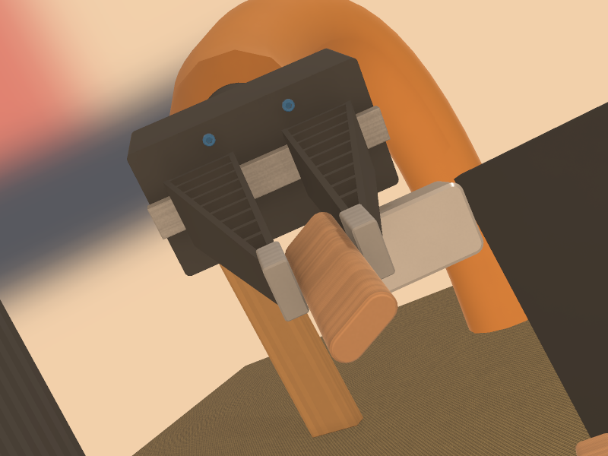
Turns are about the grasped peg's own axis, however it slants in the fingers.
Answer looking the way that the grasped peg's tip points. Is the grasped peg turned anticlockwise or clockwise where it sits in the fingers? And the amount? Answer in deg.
Clockwise, 29 degrees
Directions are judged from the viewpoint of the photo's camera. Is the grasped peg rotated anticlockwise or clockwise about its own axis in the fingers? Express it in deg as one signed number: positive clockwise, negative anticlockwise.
-29
